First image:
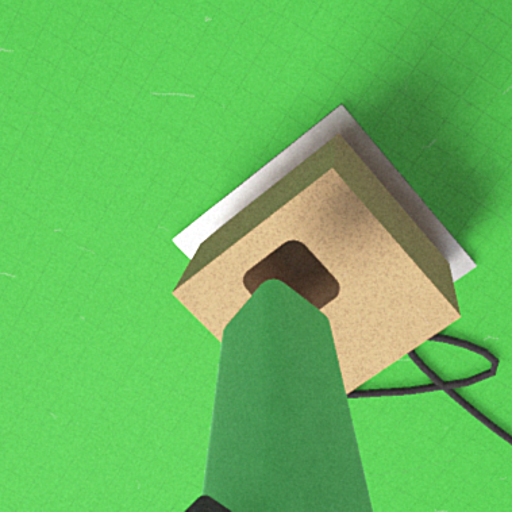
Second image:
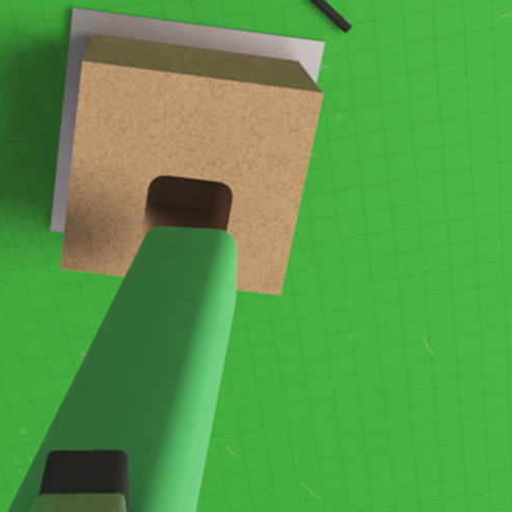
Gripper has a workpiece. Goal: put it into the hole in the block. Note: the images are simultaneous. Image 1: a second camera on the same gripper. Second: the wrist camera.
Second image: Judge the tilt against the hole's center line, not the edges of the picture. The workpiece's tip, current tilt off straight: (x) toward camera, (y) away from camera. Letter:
y
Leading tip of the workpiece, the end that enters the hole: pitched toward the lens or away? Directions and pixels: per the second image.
Away
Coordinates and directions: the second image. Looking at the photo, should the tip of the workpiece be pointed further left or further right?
It should be pointed further left.
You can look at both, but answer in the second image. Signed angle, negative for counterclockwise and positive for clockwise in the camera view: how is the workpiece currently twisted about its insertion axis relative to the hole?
-9°
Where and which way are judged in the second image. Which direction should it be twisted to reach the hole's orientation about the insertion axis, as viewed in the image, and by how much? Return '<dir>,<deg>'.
clockwise,9
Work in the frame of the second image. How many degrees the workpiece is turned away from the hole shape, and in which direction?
9° counterclockwise
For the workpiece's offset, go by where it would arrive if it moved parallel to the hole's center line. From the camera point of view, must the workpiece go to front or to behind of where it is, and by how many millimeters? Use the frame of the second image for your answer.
To front, 2 mm
